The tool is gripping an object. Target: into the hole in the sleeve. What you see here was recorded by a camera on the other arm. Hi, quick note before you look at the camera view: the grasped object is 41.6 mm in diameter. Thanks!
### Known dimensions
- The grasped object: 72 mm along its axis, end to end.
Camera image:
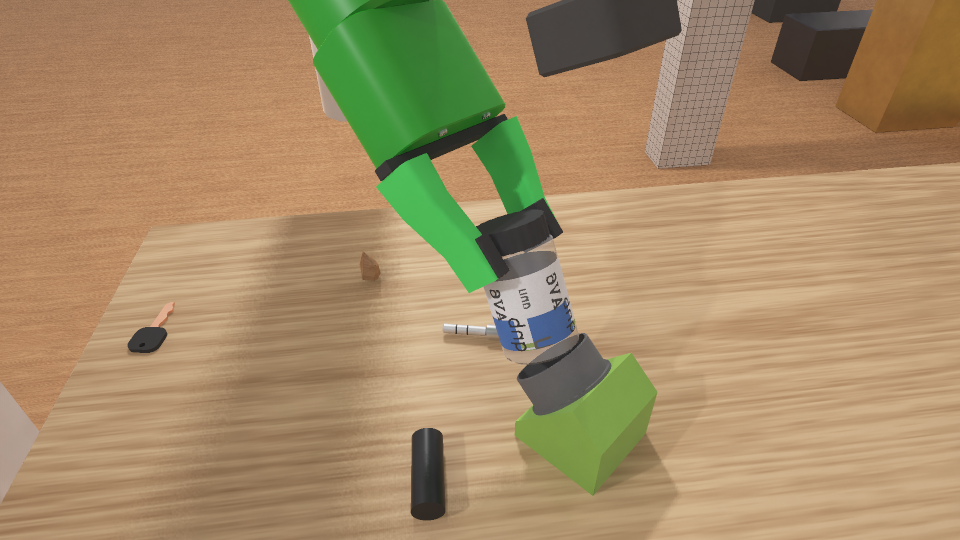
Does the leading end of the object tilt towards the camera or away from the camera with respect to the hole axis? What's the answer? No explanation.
Away
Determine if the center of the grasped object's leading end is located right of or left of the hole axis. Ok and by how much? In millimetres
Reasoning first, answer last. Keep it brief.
Leading end at (542, 347), hole at (551, 356)
Gap along the axis ≈ 7.2 mm
Pushed straight in, it lands at (549, 358)
Its miss has a component of 2.6 px left
Scale that way ≈ 1.85 px/mm
Offset = 2.6 / 1.85 = 1.4 mm
So: 1.4 mm left
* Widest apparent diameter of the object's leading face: 69 px
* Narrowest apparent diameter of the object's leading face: 29 px
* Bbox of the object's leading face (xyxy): [508, 331, 576, 364]
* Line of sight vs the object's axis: 66°
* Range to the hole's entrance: 32.2 cm
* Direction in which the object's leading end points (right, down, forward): [0.28, 0.93, 0.24]
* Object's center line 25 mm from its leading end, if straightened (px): (516, 308)
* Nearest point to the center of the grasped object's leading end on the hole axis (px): (543, 345)
